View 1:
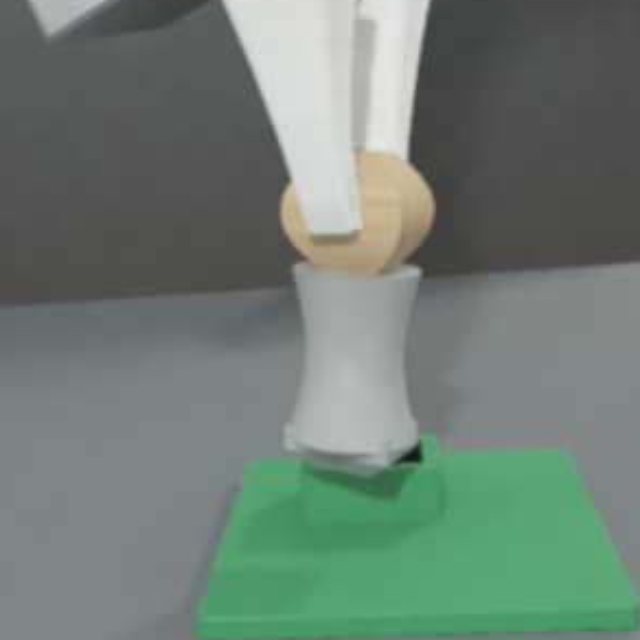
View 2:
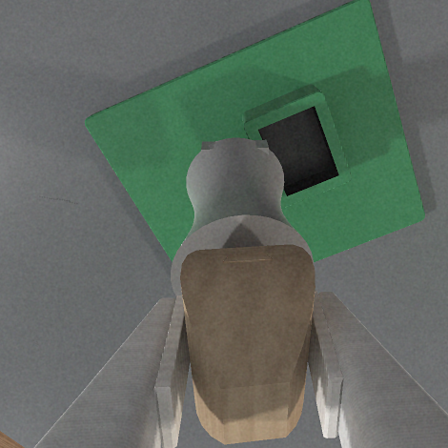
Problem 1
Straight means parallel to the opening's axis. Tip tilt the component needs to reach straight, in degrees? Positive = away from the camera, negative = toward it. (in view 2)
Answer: +5°

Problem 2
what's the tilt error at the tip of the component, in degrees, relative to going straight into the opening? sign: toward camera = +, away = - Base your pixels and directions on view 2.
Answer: +5°

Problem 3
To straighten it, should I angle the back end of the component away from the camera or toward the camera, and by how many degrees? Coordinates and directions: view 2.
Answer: Toward the camera, 5 degrees

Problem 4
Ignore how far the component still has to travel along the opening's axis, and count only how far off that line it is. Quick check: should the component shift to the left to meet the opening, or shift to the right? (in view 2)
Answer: It should shift to the right.

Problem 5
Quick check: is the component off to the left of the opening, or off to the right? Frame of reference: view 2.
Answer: It's off to the left.

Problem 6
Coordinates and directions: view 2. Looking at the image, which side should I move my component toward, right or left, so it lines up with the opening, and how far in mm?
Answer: Right, 24.9 mm

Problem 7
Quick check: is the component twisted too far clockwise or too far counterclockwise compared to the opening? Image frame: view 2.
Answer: clockwise
